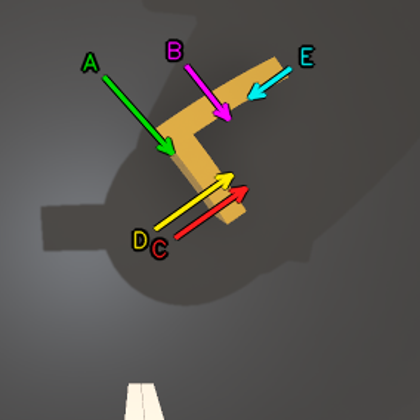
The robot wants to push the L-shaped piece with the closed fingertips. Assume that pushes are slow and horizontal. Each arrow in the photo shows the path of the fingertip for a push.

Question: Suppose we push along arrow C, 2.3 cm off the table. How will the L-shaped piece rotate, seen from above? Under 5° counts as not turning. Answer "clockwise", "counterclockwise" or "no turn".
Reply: counterclockwise
